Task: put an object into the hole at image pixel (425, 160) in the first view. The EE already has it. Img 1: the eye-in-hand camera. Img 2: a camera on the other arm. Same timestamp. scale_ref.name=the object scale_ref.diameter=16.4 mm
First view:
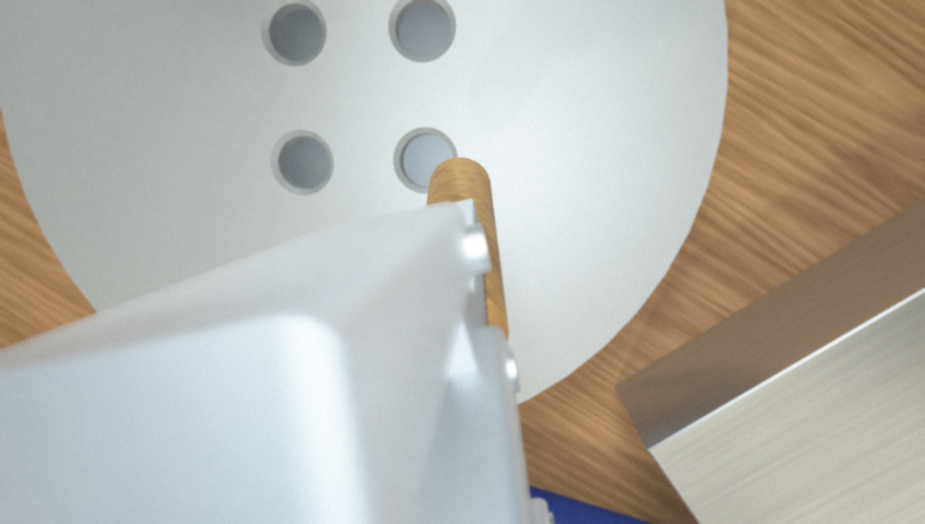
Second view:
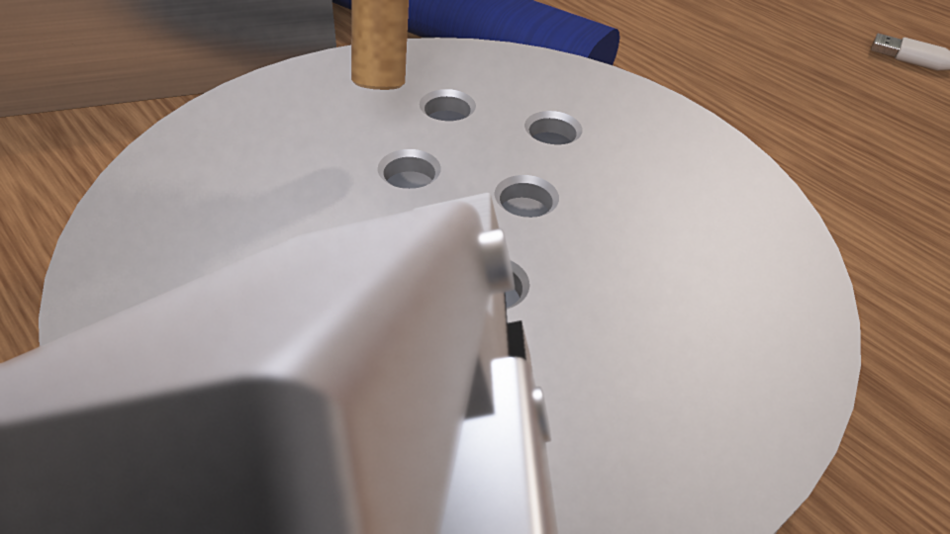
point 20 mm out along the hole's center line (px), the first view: [415, 159]
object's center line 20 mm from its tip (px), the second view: [380, 16]
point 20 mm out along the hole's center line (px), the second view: [408, 115]

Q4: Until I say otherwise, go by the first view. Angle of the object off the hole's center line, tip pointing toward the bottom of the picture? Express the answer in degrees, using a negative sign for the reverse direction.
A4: -20

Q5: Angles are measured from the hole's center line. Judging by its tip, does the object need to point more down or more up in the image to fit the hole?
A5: down
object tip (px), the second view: [378, 84]

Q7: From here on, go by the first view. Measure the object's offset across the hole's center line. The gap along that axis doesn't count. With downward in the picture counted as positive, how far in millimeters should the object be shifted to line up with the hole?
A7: -6.8 mm

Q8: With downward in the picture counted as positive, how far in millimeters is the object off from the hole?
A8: +6.8 mm
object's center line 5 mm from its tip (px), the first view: [460, 192]
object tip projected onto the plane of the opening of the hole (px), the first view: [465, 183]
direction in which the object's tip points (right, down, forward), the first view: [0.00, -0.50, 0.87]

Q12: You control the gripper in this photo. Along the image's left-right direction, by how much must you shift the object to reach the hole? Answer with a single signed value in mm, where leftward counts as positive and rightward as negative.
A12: +12.4 mm

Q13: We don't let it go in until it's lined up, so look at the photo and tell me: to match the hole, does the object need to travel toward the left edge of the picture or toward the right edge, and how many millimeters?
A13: Toward the left edge, 12.4 mm
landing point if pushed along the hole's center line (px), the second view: [381, 147]
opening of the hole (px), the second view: [409, 168]
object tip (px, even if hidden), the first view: [460, 185]

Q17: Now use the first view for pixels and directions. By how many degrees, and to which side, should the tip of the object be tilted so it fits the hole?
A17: 4° to the right

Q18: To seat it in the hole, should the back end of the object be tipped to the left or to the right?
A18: left

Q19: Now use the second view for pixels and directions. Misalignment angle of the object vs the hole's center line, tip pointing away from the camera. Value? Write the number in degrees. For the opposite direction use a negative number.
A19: -20

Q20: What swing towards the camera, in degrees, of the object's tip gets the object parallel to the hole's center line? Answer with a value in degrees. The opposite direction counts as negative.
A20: -20

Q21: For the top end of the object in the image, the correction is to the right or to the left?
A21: left

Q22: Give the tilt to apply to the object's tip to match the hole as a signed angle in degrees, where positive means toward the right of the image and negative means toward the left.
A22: +4°
